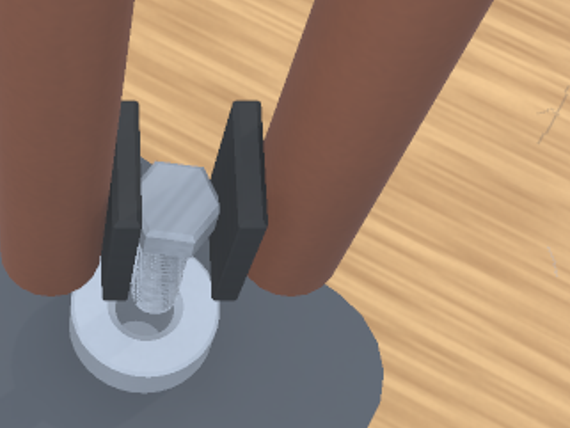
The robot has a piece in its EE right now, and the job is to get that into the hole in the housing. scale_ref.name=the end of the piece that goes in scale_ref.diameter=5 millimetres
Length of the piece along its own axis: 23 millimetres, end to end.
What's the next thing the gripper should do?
Move the piece 0.7 mm to the left. Then slide it straight in.
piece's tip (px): (154, 293)
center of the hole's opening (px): (145, 305)
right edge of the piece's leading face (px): (176, 298)
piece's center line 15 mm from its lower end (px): (167, 234)
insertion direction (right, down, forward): [0.00, 0.34, 0.94]
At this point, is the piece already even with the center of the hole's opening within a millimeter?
no
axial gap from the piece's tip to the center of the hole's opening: 3.3 mm
